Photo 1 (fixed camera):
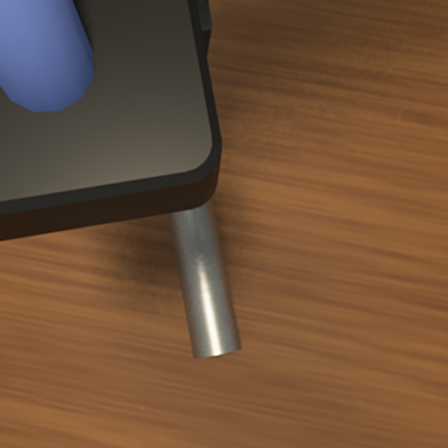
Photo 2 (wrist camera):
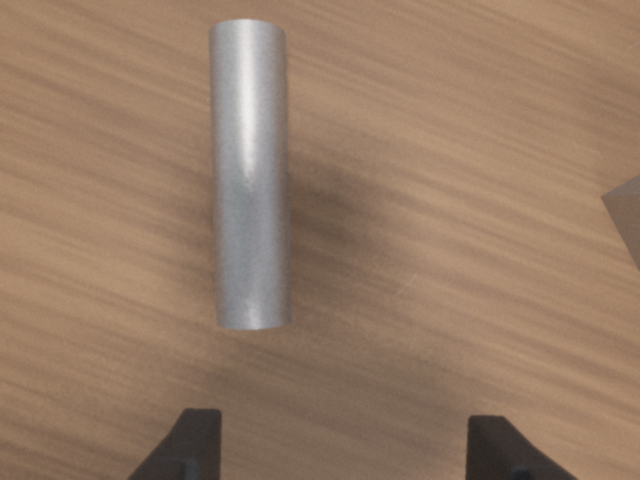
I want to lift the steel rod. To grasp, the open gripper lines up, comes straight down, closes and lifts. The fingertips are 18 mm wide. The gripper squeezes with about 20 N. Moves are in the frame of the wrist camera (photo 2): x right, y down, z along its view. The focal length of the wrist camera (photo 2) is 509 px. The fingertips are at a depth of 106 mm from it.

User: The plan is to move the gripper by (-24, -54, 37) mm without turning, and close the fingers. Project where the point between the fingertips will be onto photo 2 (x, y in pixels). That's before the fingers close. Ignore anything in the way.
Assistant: (251, 212)

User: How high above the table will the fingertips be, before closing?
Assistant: 10 mm

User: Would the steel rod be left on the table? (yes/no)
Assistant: no

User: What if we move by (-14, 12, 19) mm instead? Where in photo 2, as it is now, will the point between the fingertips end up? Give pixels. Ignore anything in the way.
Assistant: (285, 473)
